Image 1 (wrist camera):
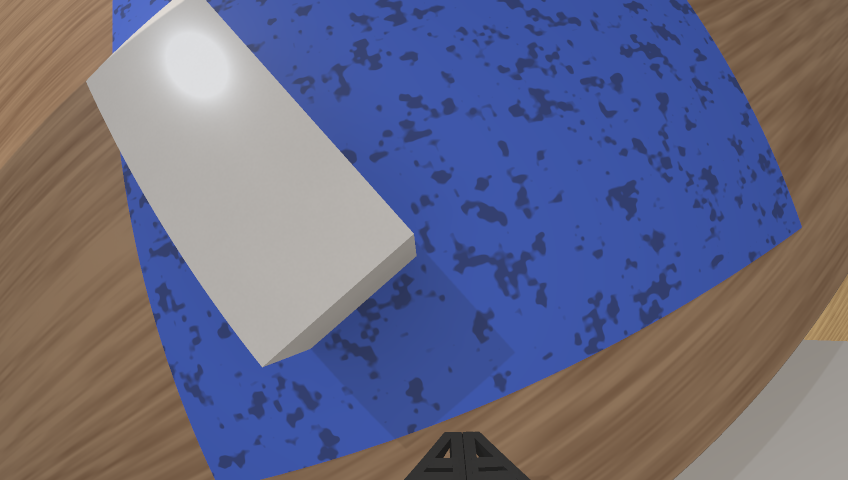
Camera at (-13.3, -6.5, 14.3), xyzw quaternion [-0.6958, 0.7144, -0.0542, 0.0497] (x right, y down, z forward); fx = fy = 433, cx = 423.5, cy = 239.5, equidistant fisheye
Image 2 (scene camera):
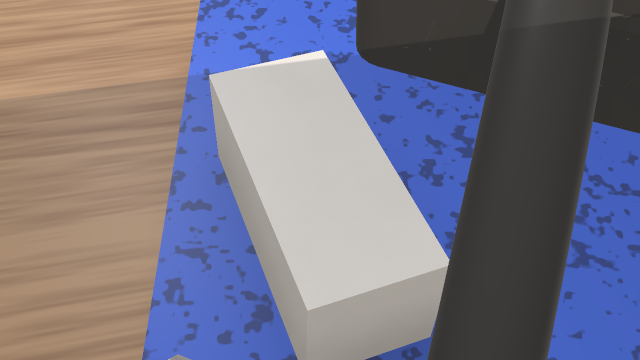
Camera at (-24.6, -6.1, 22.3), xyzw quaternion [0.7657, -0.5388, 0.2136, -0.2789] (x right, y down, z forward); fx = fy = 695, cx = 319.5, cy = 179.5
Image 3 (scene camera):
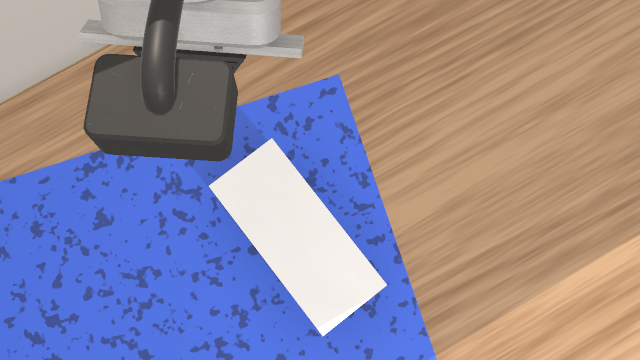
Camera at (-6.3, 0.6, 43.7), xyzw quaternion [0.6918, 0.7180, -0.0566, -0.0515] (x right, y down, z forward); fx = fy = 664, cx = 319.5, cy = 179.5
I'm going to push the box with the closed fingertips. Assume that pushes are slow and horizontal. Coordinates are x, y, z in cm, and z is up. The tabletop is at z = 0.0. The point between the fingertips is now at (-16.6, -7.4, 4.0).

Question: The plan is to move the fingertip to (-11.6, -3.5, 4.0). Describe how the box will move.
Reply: It slides along with almost no turn.
